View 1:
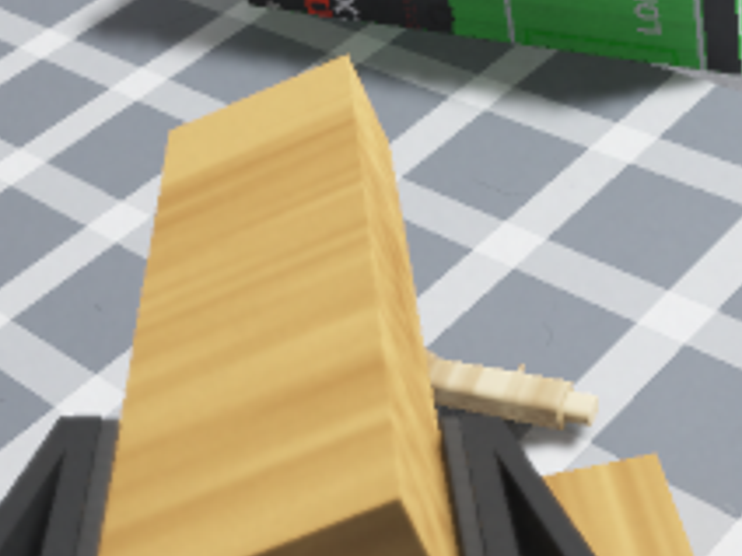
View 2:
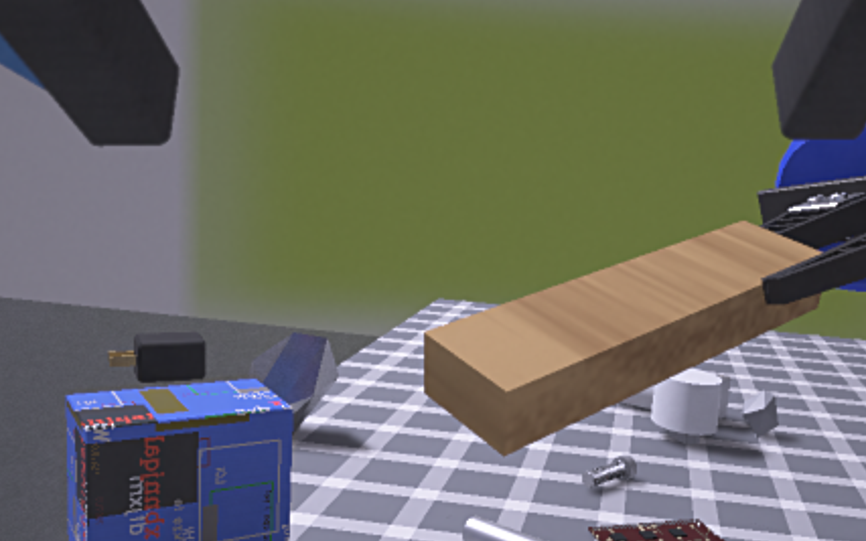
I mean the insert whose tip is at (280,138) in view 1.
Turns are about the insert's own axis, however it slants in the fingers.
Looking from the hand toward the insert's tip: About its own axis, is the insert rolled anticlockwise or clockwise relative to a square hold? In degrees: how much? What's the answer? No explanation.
Anticlockwise, 24°

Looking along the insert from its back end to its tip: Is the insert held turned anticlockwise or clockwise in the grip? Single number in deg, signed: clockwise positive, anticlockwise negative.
-24

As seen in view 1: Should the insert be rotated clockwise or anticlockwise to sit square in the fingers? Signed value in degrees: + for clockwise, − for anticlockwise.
+24

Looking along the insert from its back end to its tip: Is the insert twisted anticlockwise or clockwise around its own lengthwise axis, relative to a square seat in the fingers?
Anticlockwise

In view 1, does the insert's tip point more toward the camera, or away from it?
Away
